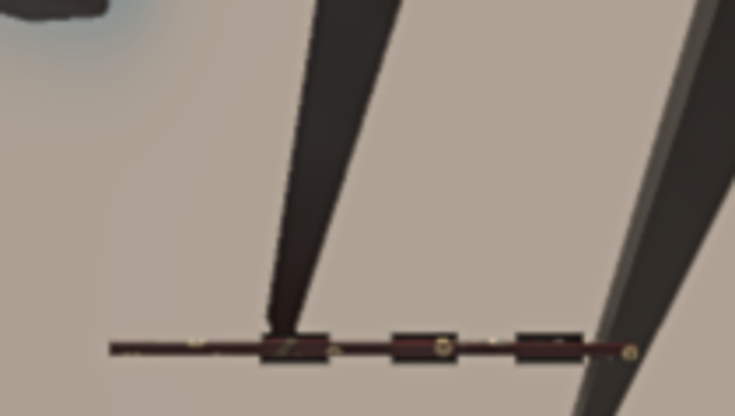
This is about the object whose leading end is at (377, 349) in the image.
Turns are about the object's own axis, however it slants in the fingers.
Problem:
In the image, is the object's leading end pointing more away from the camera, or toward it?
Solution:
toward
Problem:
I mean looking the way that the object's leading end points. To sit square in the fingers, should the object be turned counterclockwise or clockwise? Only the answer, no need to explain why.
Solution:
counterclockwise
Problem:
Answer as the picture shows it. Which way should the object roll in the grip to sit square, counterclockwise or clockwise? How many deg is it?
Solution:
17° clockwise
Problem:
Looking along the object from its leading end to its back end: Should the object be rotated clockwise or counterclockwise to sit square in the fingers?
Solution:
clockwise
